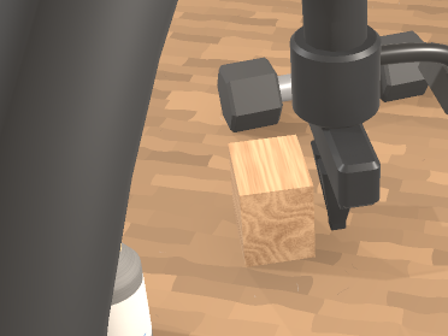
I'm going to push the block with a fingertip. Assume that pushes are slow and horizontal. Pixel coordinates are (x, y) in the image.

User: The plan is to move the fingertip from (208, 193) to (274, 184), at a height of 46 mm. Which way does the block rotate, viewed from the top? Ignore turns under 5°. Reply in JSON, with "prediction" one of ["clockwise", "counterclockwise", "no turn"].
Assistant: {"prediction": "no turn"}

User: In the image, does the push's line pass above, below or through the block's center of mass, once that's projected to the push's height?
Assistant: Through it

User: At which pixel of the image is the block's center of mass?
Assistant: (271, 199)

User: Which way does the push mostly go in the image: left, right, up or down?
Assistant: right
